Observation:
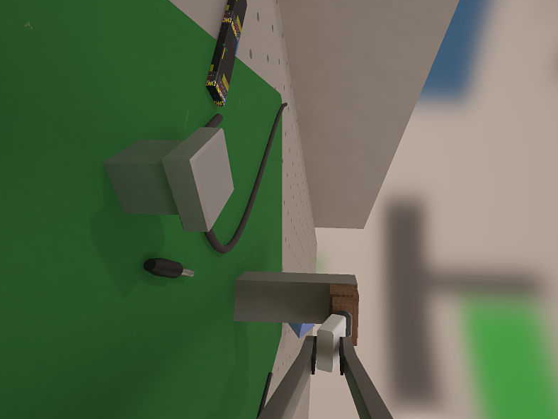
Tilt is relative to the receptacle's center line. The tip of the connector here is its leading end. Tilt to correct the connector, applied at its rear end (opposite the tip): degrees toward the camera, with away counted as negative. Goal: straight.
-3°

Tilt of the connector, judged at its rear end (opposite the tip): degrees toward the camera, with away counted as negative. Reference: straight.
3°

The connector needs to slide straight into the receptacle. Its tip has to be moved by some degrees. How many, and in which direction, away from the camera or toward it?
3 degrees, toward the camera.

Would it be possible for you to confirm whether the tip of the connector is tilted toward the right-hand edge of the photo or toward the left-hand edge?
It is tilted toward the right-hand edge.

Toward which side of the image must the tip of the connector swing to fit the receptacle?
Left

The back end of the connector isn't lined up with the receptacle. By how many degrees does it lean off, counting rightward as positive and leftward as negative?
-20°

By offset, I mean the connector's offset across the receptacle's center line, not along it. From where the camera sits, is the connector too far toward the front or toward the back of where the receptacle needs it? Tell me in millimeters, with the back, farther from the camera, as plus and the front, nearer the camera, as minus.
-2 mm

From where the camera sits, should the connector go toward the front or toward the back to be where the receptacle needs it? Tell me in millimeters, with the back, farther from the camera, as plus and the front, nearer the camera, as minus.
+2 mm
